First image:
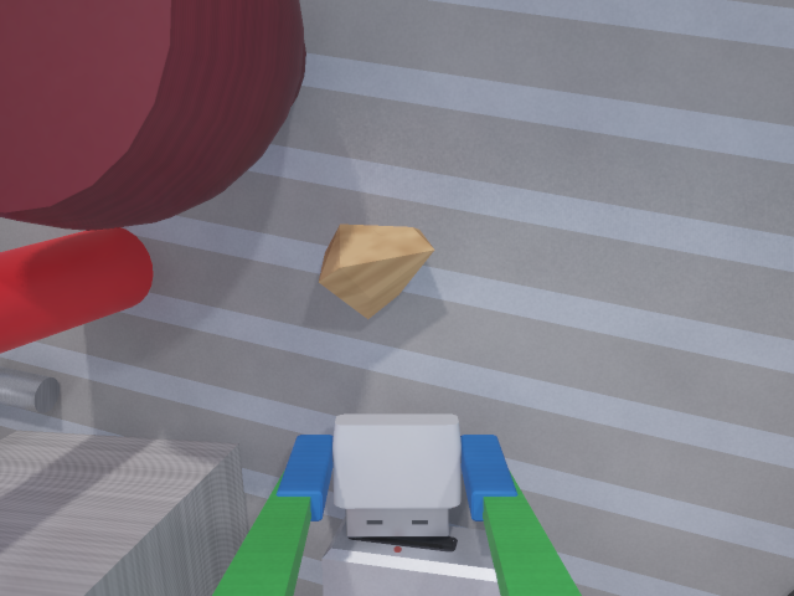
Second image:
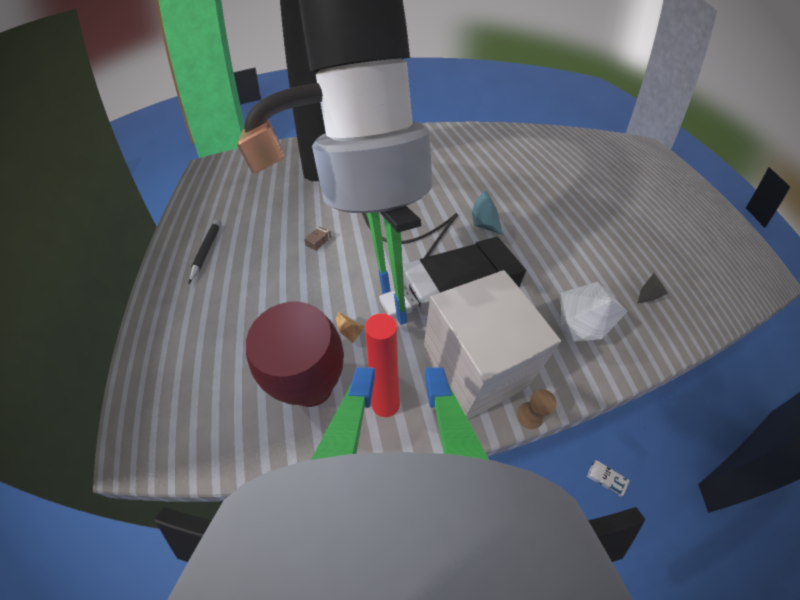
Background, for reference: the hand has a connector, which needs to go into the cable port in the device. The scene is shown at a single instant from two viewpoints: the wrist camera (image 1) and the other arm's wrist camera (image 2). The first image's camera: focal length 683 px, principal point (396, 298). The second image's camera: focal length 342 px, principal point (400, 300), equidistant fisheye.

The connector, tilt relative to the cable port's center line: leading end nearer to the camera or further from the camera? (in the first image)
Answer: Nearer

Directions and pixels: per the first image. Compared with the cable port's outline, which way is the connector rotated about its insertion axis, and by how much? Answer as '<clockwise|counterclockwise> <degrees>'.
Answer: counterclockwise 12.6

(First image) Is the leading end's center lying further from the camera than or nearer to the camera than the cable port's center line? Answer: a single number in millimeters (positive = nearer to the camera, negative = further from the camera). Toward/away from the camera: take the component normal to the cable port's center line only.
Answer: -0.3

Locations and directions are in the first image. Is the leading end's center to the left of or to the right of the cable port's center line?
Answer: Left

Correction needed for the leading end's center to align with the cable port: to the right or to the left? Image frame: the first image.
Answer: Right
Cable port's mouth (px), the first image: (402, 538)
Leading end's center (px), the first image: (397, 532)
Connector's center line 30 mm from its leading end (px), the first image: (396, 420)
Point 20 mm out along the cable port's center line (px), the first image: (401, 466)
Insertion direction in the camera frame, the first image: [0.01, 0.97, 0.23]
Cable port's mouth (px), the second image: (414, 295)
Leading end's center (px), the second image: (413, 297)
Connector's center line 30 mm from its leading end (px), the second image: (384, 307)
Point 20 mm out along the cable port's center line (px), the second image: (395, 301)
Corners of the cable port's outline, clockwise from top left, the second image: (409, 284), (420, 303), (420, 307), (409, 287)
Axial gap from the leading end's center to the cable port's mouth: 1.5 mm
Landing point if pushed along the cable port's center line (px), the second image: (415, 296)
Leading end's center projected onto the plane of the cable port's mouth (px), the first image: (397, 537)
